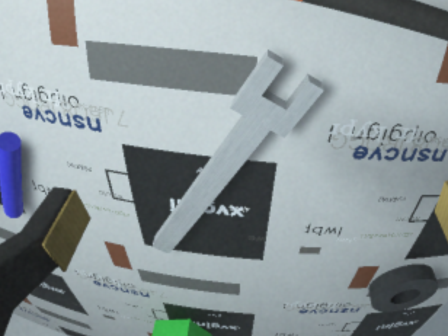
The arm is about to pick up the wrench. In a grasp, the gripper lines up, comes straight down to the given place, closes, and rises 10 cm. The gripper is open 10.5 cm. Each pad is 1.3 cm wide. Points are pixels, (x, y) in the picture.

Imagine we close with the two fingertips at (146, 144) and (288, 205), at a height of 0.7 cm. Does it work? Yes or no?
Yes
